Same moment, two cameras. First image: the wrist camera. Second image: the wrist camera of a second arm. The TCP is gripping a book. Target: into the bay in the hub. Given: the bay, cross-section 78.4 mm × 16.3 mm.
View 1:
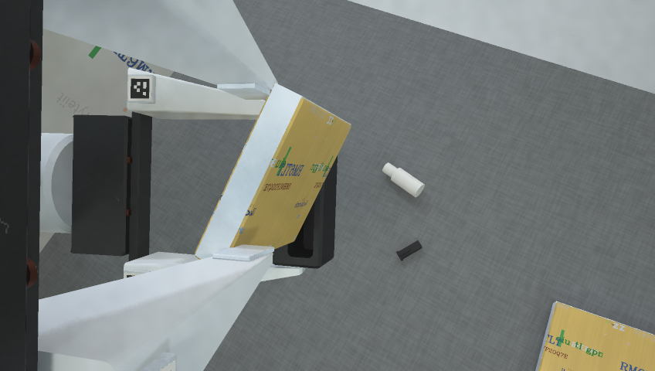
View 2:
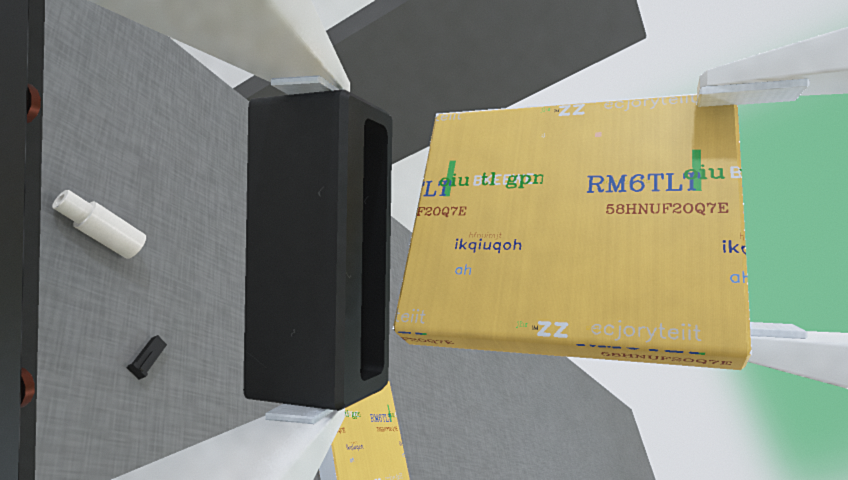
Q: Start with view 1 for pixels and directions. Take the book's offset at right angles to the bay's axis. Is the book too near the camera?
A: Yes

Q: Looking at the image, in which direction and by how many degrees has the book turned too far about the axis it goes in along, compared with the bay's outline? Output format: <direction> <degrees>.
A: clockwise 25

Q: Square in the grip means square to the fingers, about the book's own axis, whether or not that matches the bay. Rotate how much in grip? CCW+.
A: +25°

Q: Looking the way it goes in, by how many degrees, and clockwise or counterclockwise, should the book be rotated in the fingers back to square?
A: It should be rotated 25° counterclockwise back to square.

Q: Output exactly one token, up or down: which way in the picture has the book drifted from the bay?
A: up

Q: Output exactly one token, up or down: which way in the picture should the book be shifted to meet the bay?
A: down

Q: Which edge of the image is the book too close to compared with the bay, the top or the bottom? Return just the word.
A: top
